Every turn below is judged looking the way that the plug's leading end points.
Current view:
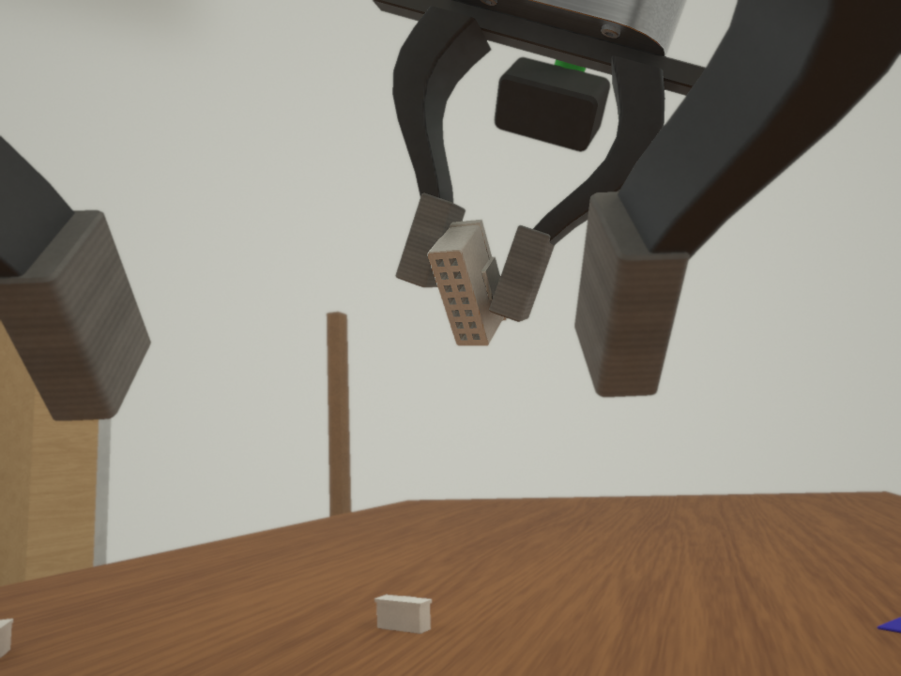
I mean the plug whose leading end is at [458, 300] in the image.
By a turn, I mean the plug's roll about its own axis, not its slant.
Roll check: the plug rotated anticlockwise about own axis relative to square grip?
No
